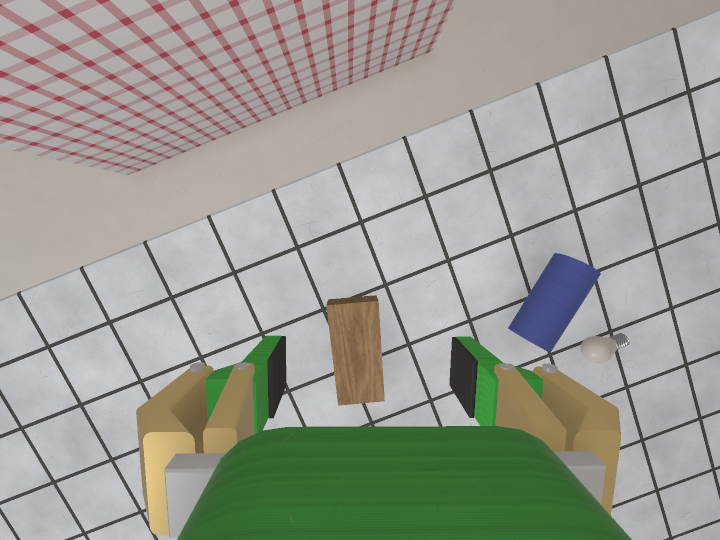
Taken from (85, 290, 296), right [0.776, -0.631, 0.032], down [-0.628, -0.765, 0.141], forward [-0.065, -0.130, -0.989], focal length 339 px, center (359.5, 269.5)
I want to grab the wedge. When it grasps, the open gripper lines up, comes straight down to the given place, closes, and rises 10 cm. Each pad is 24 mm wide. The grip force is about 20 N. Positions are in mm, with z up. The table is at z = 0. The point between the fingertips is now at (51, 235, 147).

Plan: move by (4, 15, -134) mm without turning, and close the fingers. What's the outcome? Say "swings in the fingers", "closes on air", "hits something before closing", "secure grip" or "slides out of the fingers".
closes on air

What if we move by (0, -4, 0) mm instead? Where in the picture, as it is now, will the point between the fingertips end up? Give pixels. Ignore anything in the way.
(374, 366)

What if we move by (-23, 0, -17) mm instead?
(333, 373)
